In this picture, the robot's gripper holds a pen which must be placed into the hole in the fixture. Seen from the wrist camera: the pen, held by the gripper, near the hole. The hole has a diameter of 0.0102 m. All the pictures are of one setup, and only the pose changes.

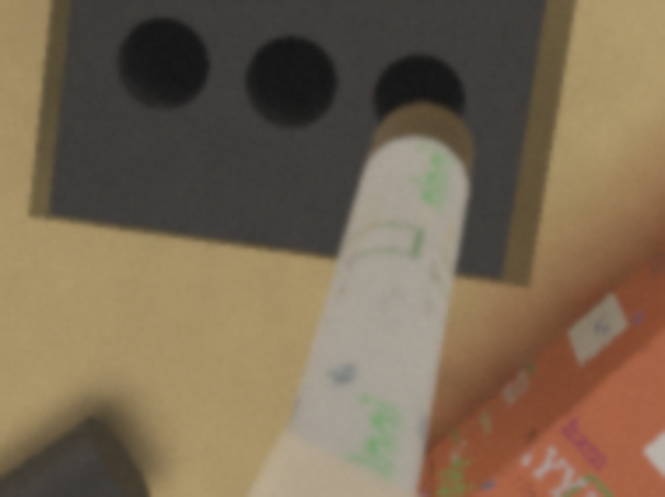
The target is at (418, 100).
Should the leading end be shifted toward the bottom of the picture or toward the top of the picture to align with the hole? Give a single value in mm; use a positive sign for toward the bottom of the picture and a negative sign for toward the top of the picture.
0
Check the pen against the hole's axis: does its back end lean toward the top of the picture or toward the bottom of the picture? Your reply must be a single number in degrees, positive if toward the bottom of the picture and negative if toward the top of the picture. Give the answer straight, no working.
11
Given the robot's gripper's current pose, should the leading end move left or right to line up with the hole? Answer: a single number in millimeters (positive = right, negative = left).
0
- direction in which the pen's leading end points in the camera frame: [0.11, -0.43, 0.90]

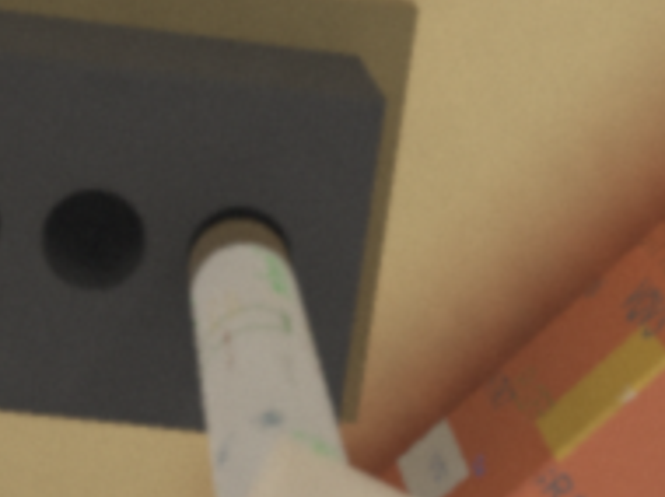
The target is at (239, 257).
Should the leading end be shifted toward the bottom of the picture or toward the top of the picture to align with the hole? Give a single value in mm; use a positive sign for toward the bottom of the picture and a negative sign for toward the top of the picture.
0
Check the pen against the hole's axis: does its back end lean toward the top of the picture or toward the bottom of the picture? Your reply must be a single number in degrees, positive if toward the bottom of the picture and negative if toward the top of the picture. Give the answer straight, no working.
0
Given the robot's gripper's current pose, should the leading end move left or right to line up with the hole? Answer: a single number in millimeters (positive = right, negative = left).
0
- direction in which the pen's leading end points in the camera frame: [-0.09, -0.31, 0.95]

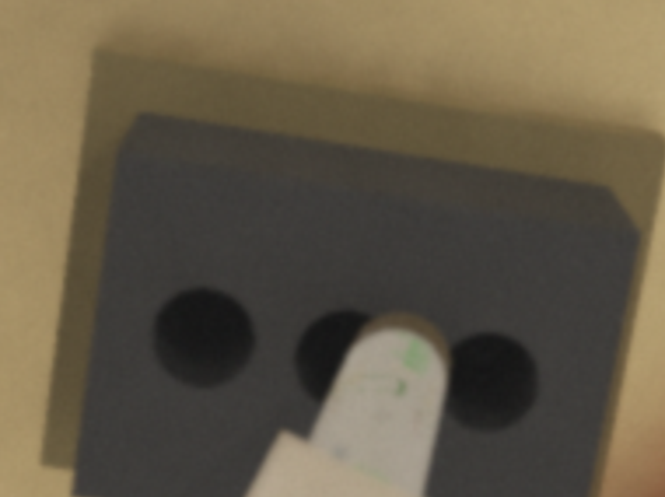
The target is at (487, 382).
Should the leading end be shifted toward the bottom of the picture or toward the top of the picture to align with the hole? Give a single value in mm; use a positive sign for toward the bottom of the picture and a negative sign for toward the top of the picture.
3
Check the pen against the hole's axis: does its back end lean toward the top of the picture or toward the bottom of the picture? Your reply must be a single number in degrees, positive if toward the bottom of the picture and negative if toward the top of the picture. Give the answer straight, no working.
-3
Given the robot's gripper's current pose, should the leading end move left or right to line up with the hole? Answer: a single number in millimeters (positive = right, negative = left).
9
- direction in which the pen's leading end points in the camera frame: [0.09, -0.21, 0.97]

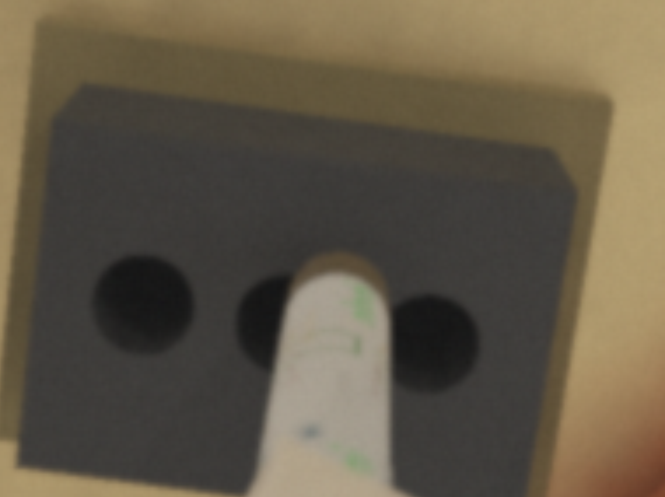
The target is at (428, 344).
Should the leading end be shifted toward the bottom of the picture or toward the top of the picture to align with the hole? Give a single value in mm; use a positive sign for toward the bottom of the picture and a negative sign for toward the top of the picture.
5
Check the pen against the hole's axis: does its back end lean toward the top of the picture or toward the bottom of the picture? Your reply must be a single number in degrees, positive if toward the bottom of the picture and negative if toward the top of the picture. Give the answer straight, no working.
0
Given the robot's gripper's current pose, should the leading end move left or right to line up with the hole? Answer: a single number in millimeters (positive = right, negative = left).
9
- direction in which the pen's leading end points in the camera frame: [0.02, -0.28, 0.96]
